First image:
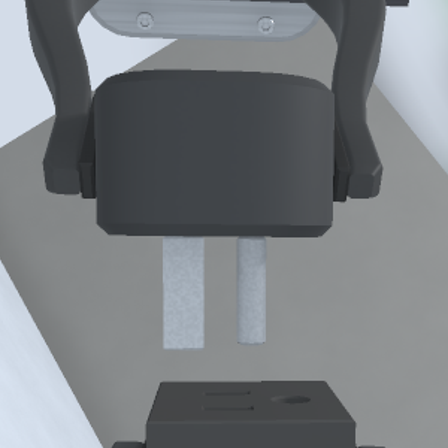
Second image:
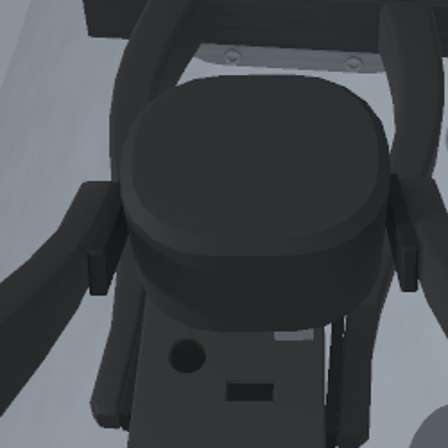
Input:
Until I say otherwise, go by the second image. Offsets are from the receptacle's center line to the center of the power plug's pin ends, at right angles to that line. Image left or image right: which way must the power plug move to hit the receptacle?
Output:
Image left
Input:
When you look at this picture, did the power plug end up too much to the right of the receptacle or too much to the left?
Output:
right
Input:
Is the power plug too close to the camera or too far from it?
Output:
Too far
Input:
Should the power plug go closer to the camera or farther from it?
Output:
Closer
